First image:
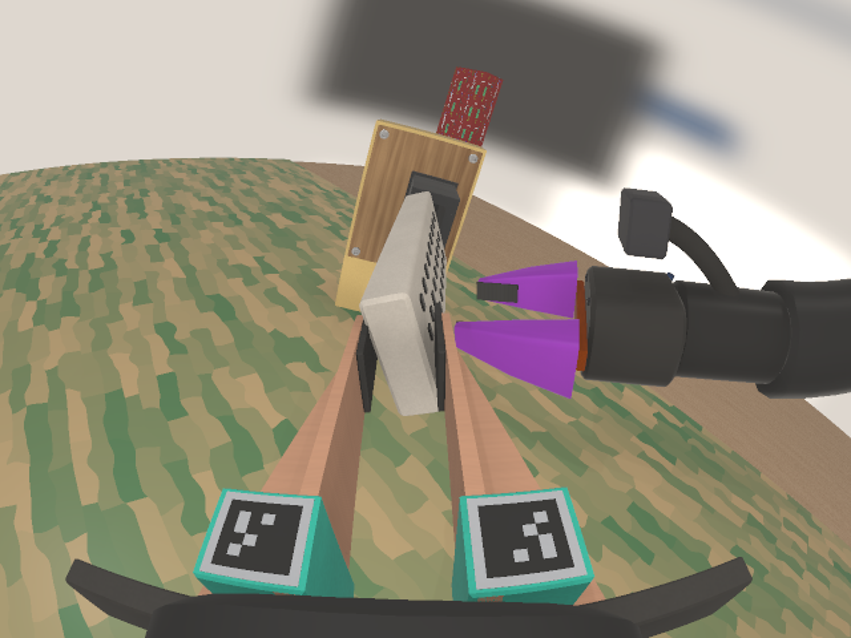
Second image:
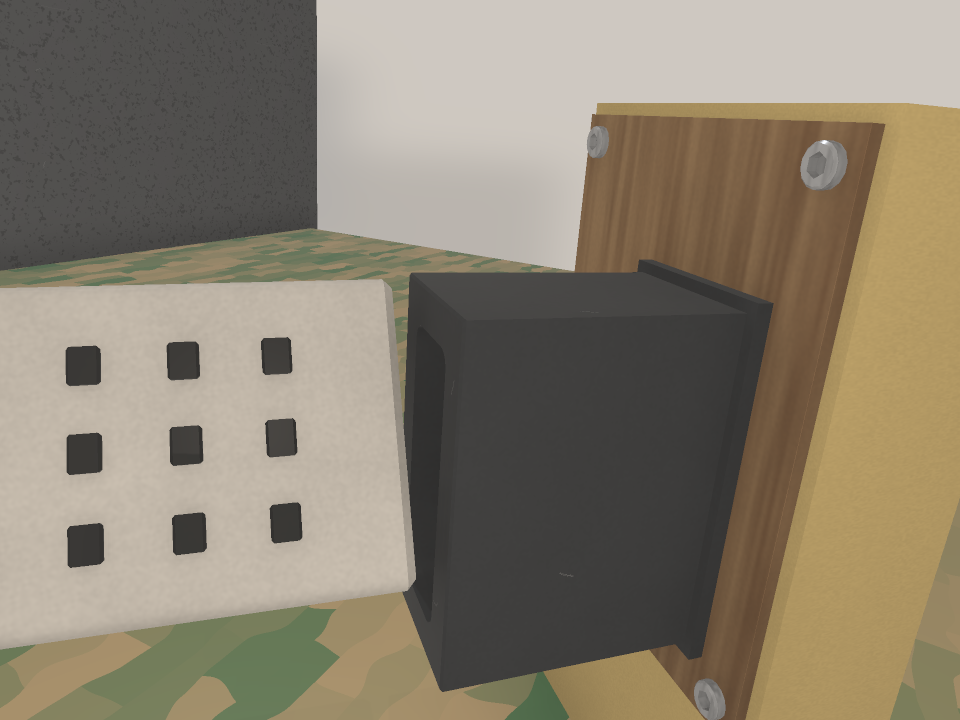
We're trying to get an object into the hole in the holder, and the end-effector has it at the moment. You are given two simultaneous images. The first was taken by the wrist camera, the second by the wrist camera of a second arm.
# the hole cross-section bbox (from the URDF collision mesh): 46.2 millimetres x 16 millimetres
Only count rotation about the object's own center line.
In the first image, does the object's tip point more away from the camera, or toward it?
away

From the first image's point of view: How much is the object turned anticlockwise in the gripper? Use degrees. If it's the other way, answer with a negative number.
13

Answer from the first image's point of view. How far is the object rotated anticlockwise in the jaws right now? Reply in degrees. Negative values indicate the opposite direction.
13
